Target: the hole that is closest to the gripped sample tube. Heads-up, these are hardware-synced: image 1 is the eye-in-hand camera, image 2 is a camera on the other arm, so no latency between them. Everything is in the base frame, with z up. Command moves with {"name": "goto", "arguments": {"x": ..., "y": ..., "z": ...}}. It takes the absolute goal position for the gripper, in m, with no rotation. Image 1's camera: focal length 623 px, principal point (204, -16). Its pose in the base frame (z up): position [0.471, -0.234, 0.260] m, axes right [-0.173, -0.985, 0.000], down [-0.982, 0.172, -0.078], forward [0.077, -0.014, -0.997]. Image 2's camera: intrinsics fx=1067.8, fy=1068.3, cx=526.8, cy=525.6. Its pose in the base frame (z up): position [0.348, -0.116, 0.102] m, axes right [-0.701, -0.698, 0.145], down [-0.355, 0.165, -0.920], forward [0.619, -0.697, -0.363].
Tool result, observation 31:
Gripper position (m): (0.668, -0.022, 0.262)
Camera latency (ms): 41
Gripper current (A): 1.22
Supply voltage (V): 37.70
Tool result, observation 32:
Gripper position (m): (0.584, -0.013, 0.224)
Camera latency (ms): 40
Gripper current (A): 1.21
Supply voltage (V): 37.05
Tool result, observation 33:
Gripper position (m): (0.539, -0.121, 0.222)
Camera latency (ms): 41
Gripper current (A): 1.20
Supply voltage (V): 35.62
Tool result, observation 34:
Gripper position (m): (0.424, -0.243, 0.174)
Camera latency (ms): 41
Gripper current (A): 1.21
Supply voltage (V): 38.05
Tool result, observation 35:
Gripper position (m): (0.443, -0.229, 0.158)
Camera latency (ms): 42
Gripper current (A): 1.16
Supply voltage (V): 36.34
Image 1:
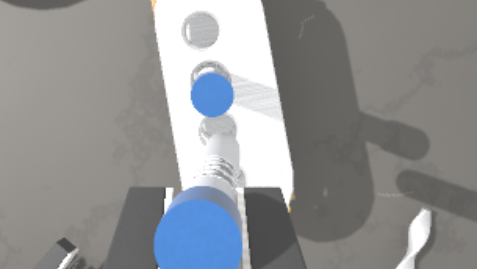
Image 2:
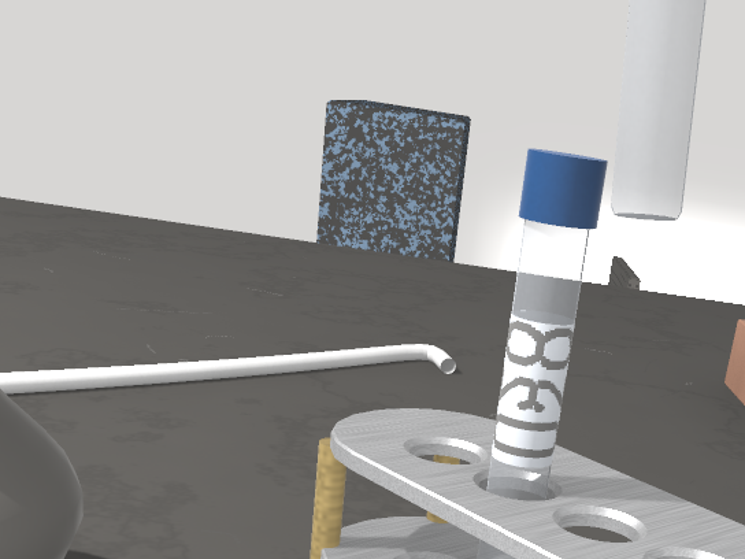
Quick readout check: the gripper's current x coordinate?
0.443
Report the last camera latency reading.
42 ms
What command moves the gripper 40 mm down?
{"name": "goto", "arguments": {"x": 0.443, "y": -0.229, "z": 0.118}}
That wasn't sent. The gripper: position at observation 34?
(0.424, -0.243, 0.174)
